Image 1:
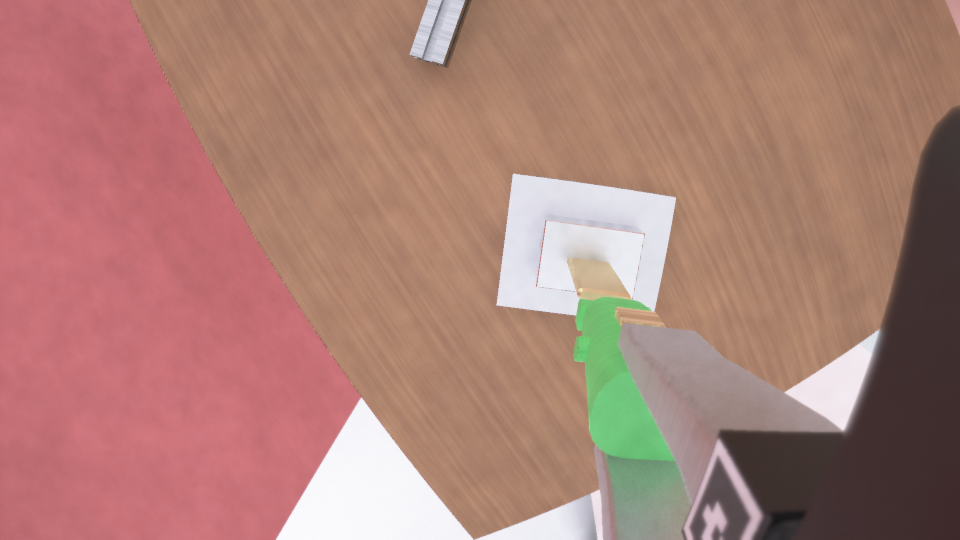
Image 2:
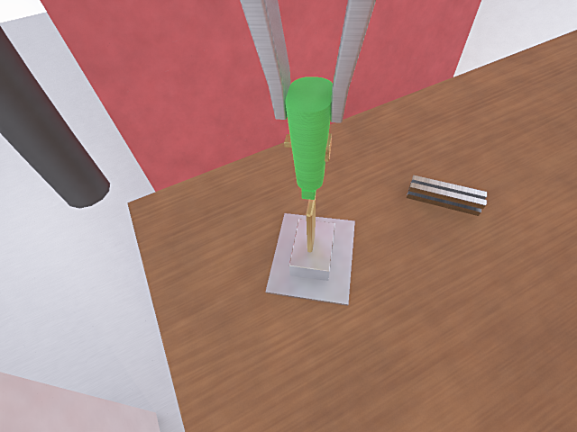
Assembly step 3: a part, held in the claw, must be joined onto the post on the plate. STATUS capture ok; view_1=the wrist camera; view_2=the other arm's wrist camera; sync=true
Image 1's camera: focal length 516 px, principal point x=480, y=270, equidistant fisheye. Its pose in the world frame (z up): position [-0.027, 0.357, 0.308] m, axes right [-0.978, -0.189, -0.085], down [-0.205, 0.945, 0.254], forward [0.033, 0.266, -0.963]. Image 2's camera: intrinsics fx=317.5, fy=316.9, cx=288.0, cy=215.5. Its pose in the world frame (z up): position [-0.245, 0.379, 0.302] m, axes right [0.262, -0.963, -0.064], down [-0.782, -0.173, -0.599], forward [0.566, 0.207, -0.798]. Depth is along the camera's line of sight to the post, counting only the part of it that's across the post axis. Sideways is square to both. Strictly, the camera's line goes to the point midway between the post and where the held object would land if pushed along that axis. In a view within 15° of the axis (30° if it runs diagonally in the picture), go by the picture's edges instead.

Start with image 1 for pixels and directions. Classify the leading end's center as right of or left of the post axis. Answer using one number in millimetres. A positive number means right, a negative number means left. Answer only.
0
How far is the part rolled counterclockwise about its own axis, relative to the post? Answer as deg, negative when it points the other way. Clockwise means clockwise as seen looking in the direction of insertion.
0
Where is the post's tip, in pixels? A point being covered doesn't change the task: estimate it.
x=604, y=297
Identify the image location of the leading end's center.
x=612, y=314
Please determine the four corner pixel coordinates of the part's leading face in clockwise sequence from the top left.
x=578, y=298, x=650, y=307, x=645, y=330, x=574, y=321
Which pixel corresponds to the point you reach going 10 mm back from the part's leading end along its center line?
x=616, y=323
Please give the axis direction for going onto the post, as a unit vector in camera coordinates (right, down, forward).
[0.09, -0.25, 0.96]
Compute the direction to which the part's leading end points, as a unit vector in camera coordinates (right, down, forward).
[0.09, -0.25, 0.96]
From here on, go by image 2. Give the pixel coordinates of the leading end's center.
x=310, y=185
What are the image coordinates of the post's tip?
x=310, y=204
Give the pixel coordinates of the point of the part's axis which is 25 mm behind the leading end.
x=310, y=162
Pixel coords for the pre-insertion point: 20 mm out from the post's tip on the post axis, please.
x=310, y=188
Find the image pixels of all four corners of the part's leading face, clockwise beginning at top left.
x=307, y=171, x=319, y=172, x=314, y=200, x=301, y=198
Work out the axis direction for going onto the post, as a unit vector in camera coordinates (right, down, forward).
[0.06, 0.60, 0.80]
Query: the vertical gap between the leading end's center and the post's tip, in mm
24
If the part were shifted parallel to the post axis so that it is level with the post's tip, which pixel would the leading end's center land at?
x=311, y=204
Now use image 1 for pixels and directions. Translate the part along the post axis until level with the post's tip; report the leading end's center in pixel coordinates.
x=604, y=296
